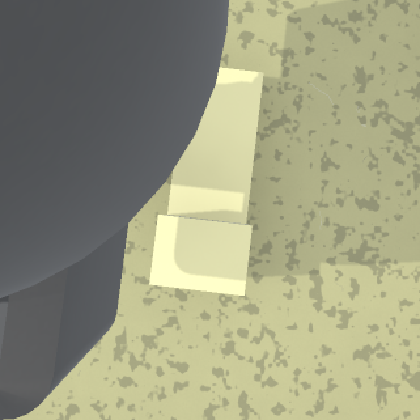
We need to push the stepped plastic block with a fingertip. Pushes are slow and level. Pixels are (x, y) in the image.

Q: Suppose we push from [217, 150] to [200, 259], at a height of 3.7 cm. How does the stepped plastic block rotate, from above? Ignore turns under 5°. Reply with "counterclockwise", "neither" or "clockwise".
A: neither
